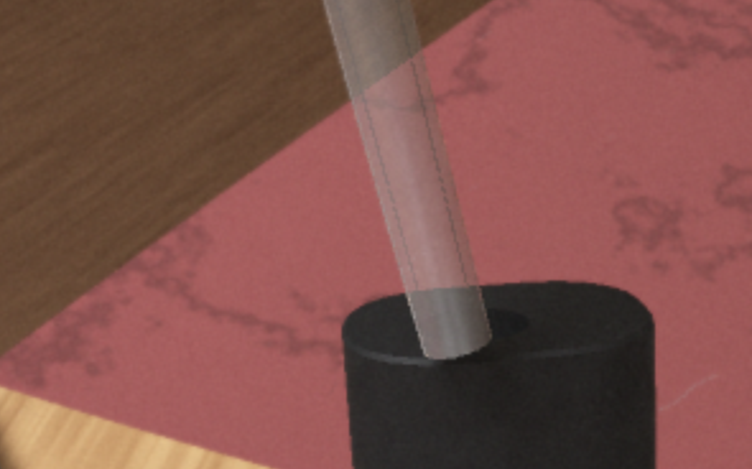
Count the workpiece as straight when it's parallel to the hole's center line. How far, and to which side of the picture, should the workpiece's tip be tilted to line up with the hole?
11° to the left

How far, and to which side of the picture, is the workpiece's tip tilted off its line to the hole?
11° to the right

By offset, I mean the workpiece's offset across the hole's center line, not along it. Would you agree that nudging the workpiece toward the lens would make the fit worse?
Yes

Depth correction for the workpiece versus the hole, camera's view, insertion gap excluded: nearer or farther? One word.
farther

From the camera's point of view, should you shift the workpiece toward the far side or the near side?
The far side

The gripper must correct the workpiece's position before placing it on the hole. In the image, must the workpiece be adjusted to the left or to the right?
To the right
